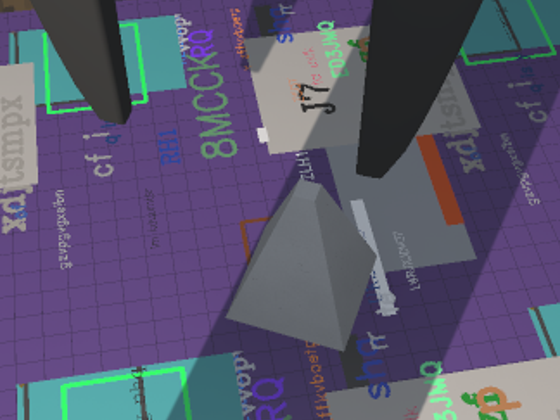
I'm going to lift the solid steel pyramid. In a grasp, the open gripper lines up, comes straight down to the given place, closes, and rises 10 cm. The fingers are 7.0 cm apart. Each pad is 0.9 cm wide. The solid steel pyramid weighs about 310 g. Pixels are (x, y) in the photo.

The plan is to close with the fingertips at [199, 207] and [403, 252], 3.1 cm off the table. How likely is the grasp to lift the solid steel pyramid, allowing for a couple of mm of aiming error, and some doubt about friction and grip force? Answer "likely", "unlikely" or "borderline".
likely
